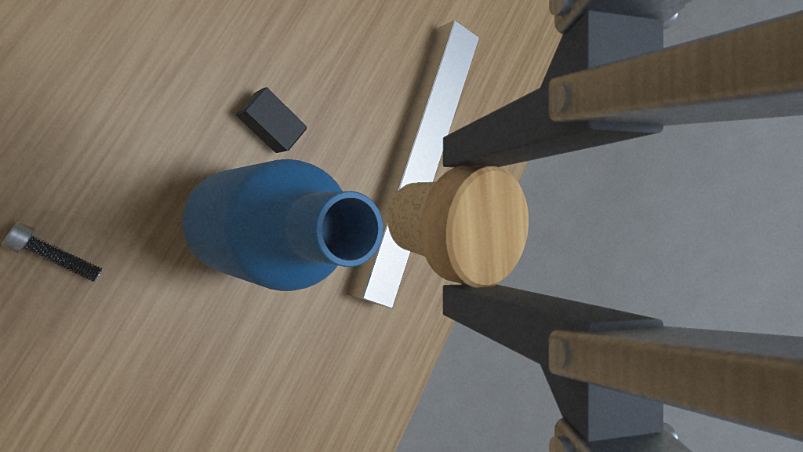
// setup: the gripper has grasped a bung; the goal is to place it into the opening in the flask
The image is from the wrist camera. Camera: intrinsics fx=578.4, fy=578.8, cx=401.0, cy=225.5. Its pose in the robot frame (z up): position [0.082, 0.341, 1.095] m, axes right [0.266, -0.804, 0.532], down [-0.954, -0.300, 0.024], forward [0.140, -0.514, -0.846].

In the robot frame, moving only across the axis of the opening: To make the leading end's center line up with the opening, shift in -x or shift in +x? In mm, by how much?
-x, 3.3 mm
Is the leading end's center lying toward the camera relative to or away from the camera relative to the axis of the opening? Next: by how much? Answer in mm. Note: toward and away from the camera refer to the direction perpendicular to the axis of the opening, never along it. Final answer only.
toward, 3.9 mm
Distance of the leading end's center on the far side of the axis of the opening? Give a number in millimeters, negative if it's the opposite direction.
-3.9
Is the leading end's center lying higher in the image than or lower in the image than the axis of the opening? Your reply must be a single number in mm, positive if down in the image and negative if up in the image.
-4.6
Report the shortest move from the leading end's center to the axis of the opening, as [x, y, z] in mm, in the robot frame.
[-3.3, -5.0, 0.0]
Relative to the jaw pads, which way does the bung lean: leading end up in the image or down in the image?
up
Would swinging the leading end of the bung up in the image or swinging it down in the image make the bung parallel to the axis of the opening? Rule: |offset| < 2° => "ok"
down
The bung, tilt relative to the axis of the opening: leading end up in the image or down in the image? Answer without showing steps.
up
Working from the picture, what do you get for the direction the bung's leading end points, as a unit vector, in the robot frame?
[0.04, 0.16, -0.99]
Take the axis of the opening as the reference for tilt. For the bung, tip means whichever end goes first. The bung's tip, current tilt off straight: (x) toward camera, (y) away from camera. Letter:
x
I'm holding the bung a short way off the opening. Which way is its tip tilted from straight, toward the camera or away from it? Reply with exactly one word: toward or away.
toward
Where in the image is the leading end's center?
(414, 216)
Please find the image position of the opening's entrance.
(350, 229)
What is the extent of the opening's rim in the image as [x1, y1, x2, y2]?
[322, 197, 378, 260]
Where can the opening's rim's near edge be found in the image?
(322, 228)
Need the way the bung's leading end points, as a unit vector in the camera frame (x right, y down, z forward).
[-0.65, -0.11, 0.76]
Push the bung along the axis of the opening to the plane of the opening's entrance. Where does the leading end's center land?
(341, 215)
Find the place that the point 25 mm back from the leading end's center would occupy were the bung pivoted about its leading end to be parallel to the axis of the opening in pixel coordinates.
(472, 217)
